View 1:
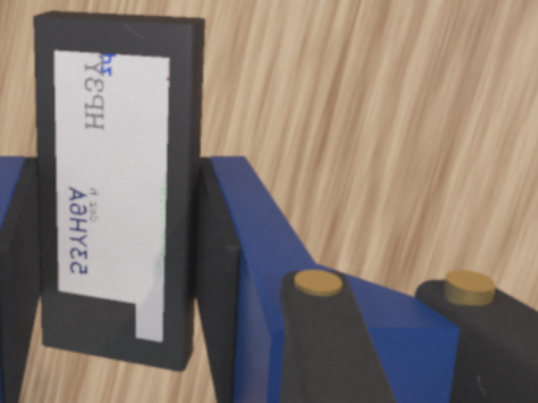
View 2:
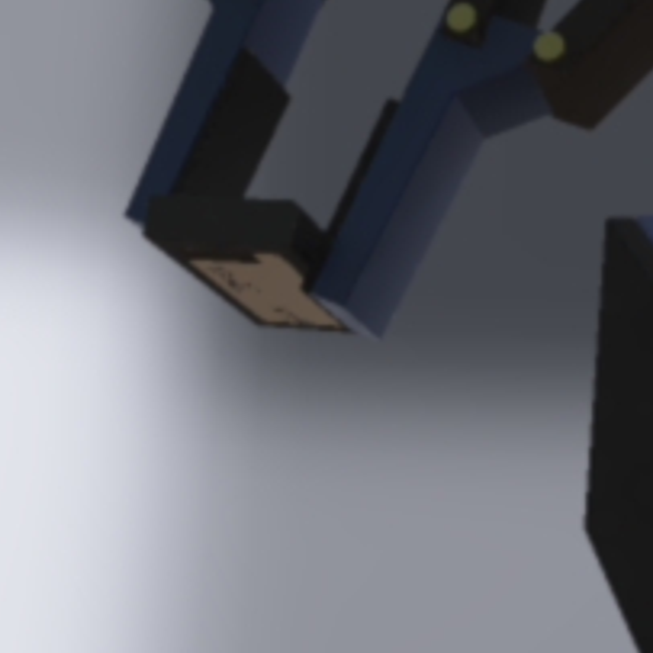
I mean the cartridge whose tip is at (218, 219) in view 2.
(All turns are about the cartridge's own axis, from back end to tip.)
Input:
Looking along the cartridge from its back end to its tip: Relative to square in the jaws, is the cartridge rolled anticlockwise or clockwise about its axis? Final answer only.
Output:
Clockwise
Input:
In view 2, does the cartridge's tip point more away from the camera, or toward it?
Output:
Toward
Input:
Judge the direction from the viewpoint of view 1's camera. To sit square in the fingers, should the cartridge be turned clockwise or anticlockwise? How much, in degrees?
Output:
Anticlockwise, 18°
